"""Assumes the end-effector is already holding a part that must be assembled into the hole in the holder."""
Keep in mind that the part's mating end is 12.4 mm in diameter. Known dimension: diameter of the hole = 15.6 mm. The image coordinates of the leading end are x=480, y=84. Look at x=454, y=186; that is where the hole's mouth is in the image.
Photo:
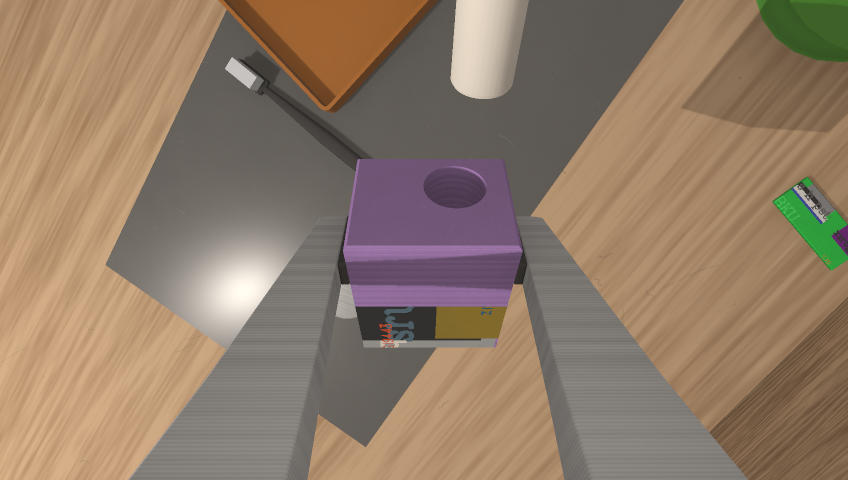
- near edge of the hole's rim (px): x=452, y=208
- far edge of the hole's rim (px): x=457, y=166
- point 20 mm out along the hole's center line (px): x=460, y=115
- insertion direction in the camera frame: [0.00, 0.66, 0.75]
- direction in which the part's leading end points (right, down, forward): [-0.02, 0.66, 0.75]
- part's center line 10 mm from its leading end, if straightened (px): x=486, y=33
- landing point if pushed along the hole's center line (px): x=469, y=184
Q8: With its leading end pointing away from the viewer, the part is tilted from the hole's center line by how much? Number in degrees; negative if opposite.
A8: 0.0
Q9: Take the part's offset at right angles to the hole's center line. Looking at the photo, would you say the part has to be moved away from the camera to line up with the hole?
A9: No
